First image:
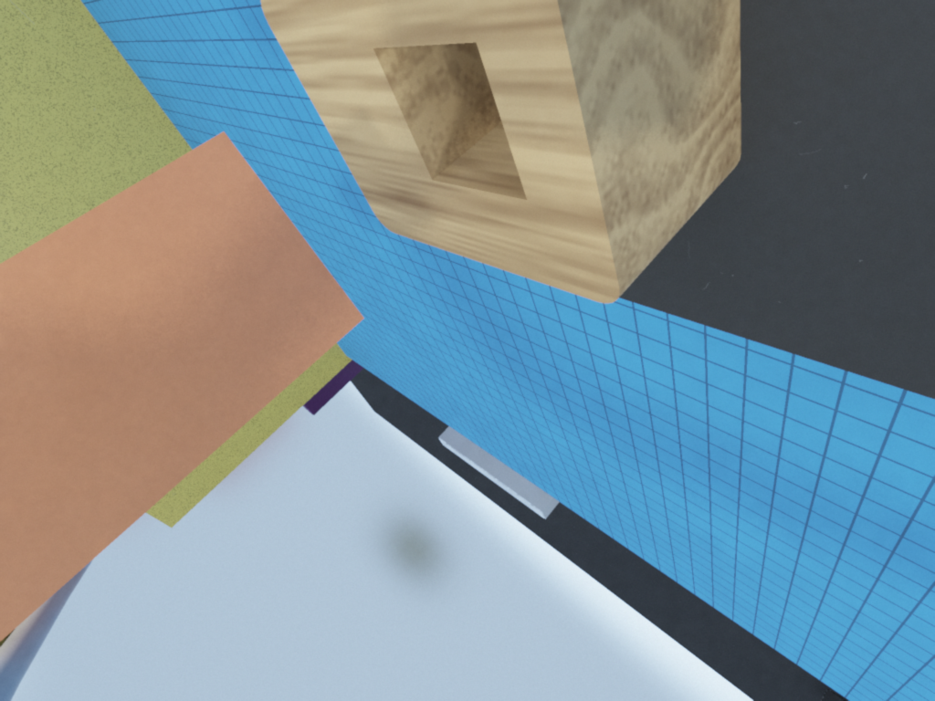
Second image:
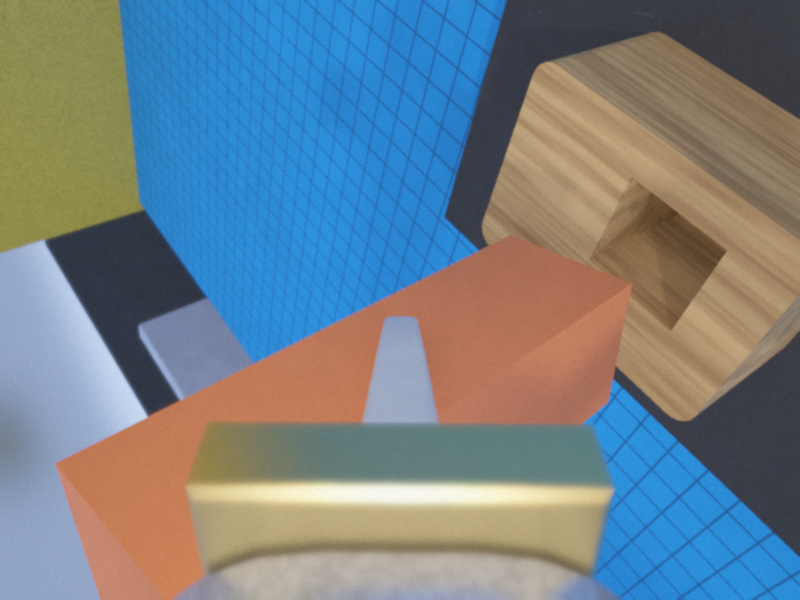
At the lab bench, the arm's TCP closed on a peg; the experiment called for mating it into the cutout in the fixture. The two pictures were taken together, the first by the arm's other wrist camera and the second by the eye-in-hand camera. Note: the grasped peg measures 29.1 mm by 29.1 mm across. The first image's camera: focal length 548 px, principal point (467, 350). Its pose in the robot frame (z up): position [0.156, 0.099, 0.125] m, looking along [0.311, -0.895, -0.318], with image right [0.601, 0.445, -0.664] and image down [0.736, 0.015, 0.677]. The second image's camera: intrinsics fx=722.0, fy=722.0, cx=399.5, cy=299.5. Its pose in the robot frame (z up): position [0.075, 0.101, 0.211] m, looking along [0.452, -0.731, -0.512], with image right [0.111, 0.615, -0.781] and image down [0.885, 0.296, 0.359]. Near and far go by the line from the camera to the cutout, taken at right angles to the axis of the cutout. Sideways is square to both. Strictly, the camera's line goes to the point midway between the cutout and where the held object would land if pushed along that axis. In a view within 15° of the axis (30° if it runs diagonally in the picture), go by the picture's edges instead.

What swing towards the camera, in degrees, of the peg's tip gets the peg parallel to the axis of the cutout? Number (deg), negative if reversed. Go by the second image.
6
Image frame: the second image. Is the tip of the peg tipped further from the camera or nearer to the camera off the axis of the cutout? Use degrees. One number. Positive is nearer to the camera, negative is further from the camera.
-6
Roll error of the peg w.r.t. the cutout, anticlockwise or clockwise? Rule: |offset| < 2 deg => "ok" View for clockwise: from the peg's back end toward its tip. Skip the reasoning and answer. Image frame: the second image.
Anticlockwise
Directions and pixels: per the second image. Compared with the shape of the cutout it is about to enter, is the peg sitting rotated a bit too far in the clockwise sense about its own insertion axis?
No
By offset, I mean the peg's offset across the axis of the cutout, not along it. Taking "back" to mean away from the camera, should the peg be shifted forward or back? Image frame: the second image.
back
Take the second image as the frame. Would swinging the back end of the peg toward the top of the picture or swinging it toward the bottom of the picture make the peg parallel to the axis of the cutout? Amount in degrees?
Up, 3 deg
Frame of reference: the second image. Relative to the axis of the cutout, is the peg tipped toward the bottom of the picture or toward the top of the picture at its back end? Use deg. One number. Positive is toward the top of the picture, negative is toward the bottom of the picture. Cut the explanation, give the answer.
-3
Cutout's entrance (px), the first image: (450, 124)
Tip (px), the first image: (267, 244)
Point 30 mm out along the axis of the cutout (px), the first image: (334, 217)
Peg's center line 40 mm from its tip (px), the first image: (12, 431)
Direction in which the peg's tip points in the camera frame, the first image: [0.63, -0.65, 0.42]
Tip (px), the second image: (559, 317)
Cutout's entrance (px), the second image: (651, 255)
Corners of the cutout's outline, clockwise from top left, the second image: (631, 176), (727, 250), (670, 331), (589, 260)
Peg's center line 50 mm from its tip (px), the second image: (390, 428)
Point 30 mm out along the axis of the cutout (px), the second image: (573, 298)
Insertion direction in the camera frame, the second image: [0.78, -0.36, 0.51]
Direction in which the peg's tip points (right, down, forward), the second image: [0.71, -0.36, 0.60]
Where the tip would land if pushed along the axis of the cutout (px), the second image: (677, 251)
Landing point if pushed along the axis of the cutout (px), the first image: (456, 95)
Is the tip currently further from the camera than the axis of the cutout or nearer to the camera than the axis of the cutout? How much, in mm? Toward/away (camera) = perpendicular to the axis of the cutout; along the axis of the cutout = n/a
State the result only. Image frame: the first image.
Nearer, 7.0 mm
